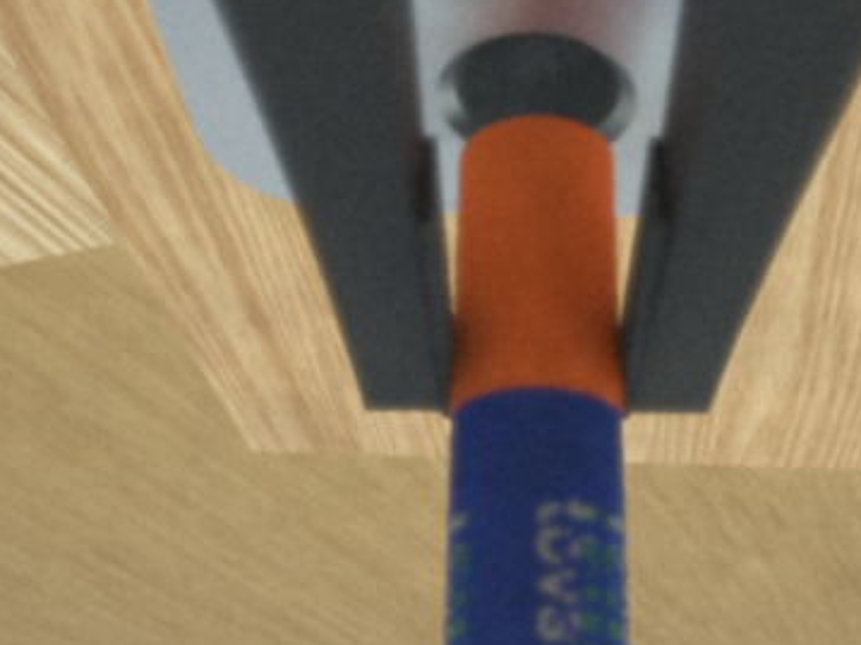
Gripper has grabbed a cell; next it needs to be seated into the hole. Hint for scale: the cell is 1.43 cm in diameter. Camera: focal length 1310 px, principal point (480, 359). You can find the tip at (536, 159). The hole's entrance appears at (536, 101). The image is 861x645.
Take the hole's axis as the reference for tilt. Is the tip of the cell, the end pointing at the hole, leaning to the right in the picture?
No
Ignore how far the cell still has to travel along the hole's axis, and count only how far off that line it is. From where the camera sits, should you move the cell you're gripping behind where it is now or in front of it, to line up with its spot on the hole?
In front
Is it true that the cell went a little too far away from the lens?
Yes
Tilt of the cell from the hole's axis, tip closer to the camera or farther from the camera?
Closer
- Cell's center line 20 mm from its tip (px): (536, 354)
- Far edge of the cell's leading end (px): (532, 201)
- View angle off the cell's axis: 55°
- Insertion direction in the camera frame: [0.08, -0.88, 0.47]
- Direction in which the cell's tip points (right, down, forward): [0.02, -0.90, 0.44]
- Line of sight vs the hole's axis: 51°
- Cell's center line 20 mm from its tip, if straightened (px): (522, 349)
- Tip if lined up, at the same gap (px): (533, 138)
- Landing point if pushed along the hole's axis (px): (538, 123)
